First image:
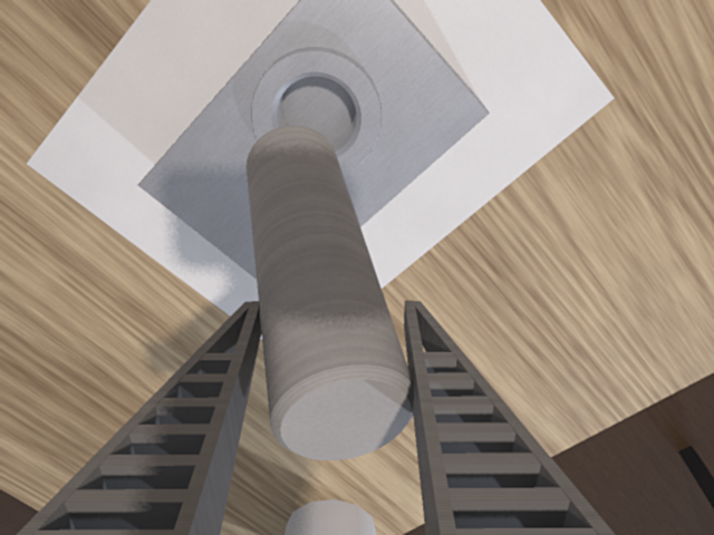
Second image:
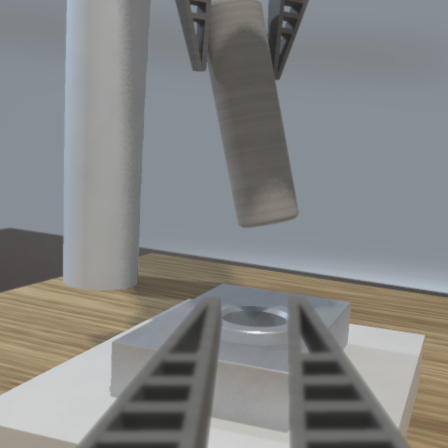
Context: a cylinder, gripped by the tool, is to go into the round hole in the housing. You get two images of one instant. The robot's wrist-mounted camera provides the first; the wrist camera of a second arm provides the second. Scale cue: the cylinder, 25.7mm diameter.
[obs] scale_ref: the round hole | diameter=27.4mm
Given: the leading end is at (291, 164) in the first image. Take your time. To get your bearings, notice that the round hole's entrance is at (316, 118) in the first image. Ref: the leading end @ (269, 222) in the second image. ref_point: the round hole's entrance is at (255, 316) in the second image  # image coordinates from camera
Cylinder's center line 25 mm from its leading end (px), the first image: (302, 214)
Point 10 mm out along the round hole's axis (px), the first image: (314, 127)
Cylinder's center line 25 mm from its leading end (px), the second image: (258, 162)
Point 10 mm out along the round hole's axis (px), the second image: (256, 293)
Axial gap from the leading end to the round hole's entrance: 39 mm
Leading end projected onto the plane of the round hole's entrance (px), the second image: (263, 313)
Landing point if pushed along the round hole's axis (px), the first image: (302, 124)
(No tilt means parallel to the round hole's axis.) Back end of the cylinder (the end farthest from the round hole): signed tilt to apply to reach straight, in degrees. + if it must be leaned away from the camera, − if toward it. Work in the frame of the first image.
-7°
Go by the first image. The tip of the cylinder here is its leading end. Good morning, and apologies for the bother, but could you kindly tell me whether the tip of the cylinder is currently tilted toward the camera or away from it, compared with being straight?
Toward
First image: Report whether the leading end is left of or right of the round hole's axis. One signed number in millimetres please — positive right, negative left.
-4
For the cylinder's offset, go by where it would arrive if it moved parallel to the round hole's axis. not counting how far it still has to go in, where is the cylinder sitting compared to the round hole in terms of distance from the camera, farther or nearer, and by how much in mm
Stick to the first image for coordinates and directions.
farther, 3 mm
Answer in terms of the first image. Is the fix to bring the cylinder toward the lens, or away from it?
Toward the lens, 3 mm.
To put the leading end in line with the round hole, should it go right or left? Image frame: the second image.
Left
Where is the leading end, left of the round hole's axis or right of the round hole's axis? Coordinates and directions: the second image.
Right
